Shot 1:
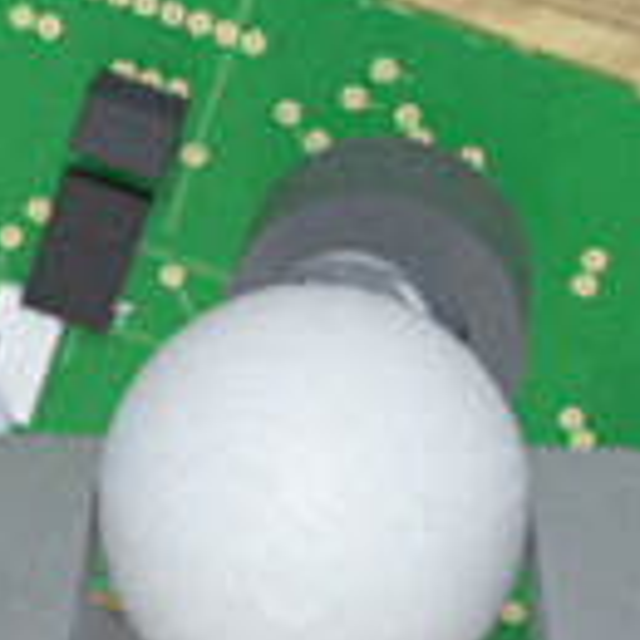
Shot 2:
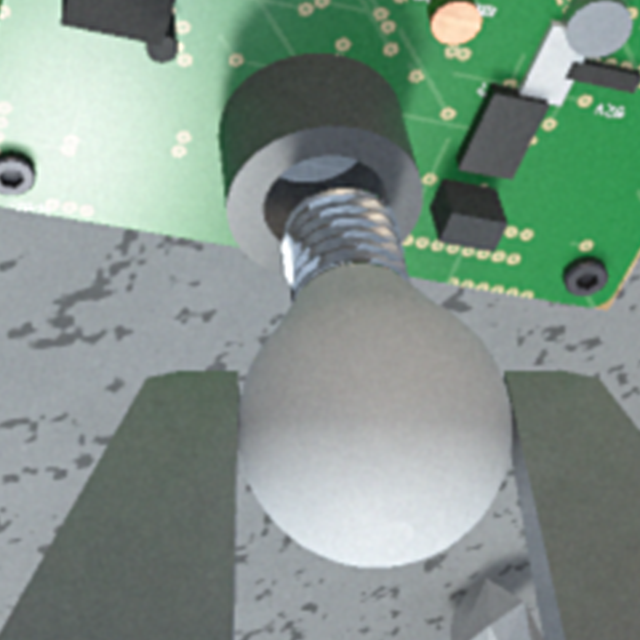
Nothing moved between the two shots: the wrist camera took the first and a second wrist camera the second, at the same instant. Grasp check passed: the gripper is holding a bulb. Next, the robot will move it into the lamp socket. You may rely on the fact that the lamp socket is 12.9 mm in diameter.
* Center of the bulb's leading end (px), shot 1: (349, 334)
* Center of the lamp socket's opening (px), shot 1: (370, 340)
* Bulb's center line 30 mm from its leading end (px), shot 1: (307, 526)
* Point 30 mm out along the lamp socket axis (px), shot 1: (323, 533)
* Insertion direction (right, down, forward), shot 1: [0.10, -0.28, 0.96]
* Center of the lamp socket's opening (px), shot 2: (325, 205)
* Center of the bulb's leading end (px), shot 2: (339, 228)
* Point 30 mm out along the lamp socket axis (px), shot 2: (368, 424)
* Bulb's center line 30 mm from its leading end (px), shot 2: (379, 455)
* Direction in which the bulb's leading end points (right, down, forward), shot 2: [-0.08, -0.61, 0.79]
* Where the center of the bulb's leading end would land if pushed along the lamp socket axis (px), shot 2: (336, 214)
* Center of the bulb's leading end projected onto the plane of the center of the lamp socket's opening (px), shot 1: (352, 321)
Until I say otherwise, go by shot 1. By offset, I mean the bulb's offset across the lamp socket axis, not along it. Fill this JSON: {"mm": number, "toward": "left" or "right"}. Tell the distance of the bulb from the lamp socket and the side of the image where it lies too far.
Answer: {"mm": 1.4, "toward": "left"}
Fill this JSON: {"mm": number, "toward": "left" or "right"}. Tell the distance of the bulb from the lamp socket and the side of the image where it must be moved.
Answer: {"mm": 1.4, "toward": "right"}
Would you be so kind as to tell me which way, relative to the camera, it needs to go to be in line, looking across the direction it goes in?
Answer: Away from the camera
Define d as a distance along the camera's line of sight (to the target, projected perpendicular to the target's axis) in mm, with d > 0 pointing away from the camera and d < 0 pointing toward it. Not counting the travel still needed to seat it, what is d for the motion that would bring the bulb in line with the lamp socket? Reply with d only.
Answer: 1.0
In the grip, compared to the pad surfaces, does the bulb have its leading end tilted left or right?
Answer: Right
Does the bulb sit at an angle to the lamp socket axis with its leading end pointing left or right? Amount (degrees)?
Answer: Left, 1 degree
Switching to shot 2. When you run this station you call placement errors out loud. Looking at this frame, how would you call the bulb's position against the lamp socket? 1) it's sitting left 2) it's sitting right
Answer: 2
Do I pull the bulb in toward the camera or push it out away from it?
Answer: Pull it in toward the camera, 1.4 mm.
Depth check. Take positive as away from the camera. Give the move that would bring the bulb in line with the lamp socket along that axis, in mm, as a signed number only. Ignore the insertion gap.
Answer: -1.4
